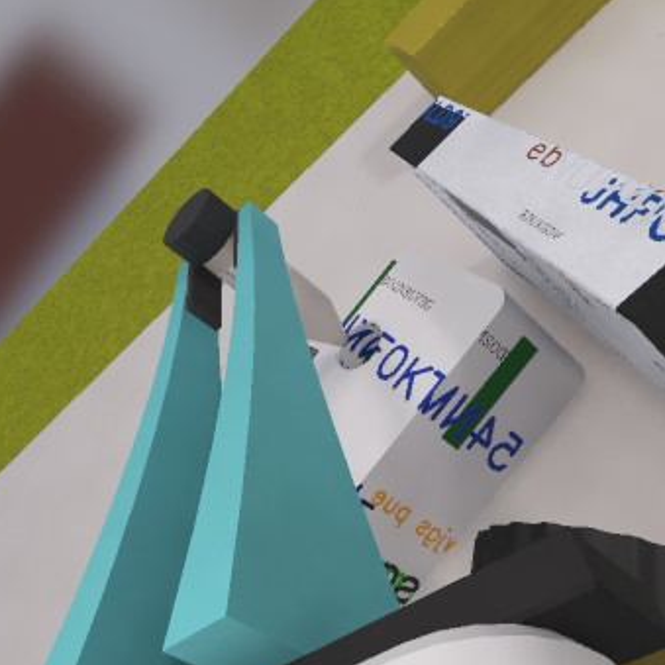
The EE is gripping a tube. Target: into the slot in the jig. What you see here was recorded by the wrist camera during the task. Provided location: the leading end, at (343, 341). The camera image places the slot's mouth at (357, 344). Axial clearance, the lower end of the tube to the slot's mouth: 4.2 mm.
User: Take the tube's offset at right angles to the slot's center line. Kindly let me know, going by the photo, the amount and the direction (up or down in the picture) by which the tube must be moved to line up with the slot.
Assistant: Up, 2.1 mm

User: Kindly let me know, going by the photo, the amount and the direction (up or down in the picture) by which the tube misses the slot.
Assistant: Down, 2.1 mm

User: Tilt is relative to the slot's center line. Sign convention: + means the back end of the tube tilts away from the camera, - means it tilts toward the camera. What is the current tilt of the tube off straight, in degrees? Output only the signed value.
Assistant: +2
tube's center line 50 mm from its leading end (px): (227, 249)
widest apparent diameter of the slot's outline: 53 px
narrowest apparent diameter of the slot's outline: 32 px
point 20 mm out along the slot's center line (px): (315, 310)
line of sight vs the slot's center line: 54°
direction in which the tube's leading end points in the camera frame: [0.74, 0.59, 0.33]
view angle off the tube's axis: 57°
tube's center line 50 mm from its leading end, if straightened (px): (229, 251)
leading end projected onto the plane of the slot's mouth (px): (352, 347)
